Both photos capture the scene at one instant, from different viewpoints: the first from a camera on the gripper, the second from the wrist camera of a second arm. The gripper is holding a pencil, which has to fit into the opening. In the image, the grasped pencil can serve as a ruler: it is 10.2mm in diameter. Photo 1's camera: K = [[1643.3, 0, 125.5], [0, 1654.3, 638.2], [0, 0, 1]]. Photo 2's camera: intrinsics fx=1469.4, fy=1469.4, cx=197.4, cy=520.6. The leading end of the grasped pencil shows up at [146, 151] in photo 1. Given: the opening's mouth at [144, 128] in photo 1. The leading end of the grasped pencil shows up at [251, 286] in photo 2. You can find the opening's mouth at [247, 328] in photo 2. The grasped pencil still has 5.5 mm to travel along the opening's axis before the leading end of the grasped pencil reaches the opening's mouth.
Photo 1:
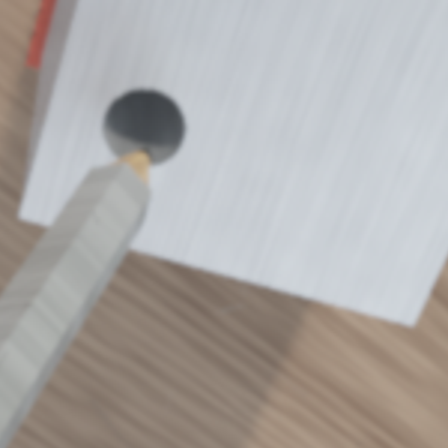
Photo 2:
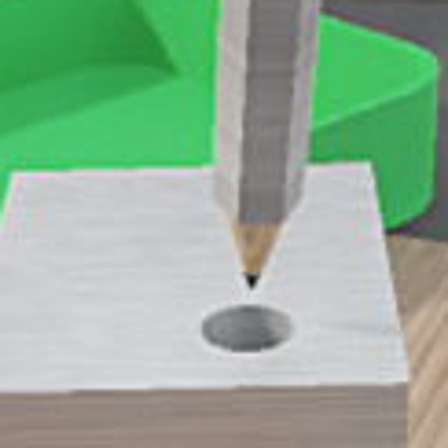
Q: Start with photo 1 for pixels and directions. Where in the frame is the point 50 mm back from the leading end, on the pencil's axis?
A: [24, 337]
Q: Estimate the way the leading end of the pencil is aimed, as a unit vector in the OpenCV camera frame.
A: [0.30, -0.64, 0.71]
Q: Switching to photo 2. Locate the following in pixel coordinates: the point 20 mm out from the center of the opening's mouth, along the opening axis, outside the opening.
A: [244, 177]
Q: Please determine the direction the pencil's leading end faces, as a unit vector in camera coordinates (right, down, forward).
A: [-0.02, 0.61, 0.79]
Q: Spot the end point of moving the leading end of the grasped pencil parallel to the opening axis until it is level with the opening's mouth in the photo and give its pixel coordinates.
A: [252, 325]
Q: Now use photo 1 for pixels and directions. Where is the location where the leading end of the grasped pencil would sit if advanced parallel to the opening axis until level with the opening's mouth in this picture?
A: [147, 133]
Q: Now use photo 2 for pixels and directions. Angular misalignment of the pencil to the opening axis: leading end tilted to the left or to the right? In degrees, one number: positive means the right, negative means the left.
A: -3.5
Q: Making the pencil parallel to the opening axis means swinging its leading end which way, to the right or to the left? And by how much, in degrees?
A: right, 3.5°
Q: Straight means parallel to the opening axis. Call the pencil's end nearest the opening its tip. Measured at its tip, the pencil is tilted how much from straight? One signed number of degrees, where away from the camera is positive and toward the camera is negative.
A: +15.5°
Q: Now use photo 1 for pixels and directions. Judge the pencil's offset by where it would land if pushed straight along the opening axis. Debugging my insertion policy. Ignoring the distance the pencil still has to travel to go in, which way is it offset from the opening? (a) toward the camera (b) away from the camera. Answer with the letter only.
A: b
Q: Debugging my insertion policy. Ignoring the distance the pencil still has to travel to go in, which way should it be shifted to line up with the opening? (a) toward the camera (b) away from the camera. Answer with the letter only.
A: a
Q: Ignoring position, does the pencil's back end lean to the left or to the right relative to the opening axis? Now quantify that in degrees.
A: left, 15.9°
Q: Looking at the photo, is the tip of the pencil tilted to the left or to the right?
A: To the right.
